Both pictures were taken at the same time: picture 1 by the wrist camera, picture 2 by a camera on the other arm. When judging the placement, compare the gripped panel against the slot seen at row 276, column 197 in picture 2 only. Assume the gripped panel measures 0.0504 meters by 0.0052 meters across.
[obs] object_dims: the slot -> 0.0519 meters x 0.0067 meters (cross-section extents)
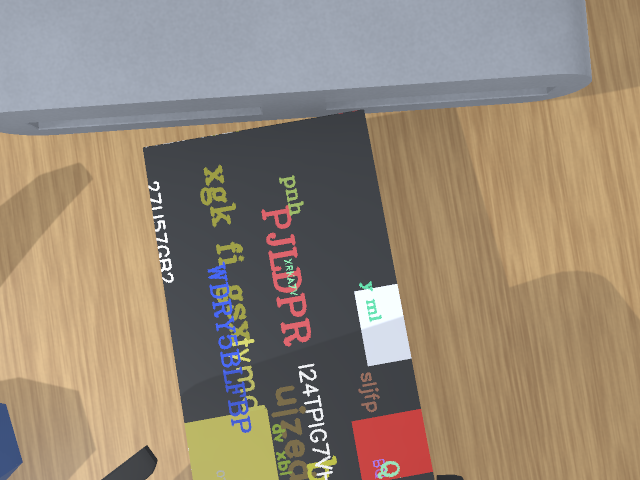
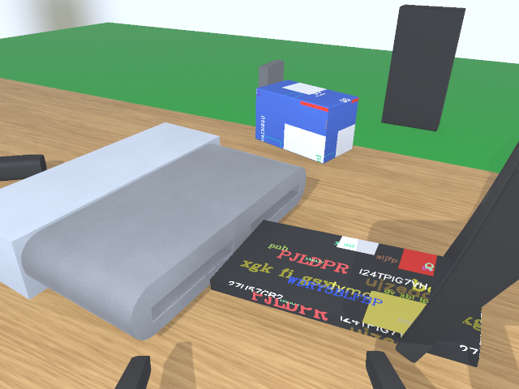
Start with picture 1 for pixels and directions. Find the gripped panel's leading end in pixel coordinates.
(254, 131)
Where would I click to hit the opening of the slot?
(146, 118)
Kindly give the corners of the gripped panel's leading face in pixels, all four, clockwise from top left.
(142, 147), (363, 108), (362, 115), (148, 152)
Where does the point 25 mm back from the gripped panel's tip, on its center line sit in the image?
(273, 238)
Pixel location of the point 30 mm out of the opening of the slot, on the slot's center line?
(155, 250)
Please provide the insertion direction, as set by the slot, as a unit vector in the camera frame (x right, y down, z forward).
[-0.07, -1.00, 0.04]
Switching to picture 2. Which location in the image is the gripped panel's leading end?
(239, 251)
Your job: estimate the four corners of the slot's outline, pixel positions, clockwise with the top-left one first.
(151, 308), (233, 239), (233, 251), (153, 321)
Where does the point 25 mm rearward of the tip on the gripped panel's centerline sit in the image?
(291, 263)
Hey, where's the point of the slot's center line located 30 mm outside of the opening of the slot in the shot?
(259, 304)
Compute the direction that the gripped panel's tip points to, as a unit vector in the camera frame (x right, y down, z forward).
[-0.90, -0.16, 0.40]
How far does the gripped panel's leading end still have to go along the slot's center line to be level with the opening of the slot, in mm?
4 mm
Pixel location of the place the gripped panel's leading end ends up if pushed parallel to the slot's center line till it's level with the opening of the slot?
(231, 248)
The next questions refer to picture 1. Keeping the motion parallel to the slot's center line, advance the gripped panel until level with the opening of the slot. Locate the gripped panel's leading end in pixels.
(253, 111)
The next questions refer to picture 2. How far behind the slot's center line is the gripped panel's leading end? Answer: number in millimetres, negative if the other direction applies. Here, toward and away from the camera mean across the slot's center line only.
18
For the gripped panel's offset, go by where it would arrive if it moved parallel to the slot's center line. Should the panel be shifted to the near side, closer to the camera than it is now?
Yes
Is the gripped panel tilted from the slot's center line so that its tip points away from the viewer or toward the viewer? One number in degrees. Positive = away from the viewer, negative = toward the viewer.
-1
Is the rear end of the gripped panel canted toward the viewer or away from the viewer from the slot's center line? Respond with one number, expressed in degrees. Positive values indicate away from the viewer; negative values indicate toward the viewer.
1
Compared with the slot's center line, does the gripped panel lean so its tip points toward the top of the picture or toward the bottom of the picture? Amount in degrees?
7 degrees down
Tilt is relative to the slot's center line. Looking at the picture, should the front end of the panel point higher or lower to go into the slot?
higher
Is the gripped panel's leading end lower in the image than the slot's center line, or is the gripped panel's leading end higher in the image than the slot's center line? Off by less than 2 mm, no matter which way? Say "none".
Higher
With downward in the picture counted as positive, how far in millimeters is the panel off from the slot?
-17 mm
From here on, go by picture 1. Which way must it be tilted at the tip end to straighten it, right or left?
right
